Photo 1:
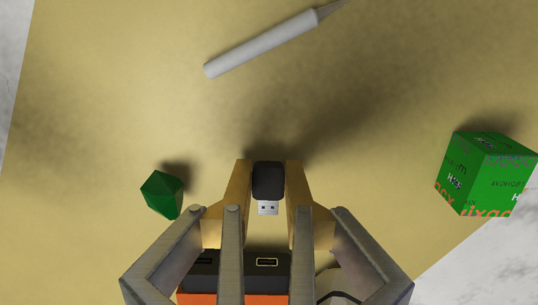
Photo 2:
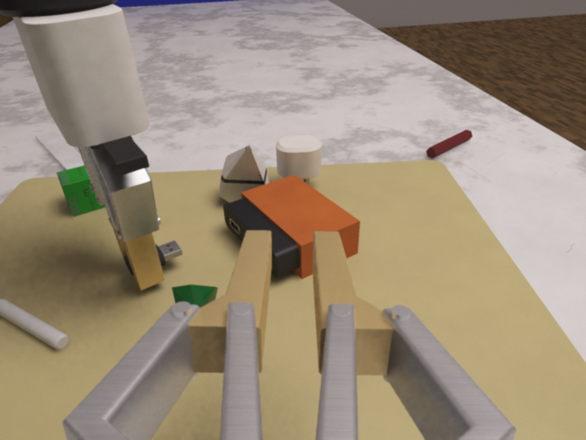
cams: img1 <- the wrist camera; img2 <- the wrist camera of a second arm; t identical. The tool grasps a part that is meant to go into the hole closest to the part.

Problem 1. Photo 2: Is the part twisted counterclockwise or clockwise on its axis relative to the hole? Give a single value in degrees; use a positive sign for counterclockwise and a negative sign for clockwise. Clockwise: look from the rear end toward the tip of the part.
0
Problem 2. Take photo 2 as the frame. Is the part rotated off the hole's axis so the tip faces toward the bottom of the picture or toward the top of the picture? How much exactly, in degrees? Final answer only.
0 degrees
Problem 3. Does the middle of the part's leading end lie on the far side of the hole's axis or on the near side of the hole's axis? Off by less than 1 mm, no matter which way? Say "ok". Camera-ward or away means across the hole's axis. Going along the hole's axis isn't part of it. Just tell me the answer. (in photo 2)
ok
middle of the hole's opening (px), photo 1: [267, 261]
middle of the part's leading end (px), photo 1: [267, 212]
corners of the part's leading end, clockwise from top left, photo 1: [257, 210], [277, 210], [278, 215], [257, 215]
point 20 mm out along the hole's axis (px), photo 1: [267, 239]
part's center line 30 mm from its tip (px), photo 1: [268, 168]
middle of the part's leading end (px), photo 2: [178, 247]
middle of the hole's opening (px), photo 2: [234, 226]
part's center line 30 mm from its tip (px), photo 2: [132, 264]
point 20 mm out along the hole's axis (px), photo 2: [207, 236]
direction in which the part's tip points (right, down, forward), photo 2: [0.84, -0.33, 0.44]
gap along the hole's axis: 40.5 mm
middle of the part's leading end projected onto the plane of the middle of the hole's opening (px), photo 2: [234, 226]
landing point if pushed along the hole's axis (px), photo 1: [267, 261]
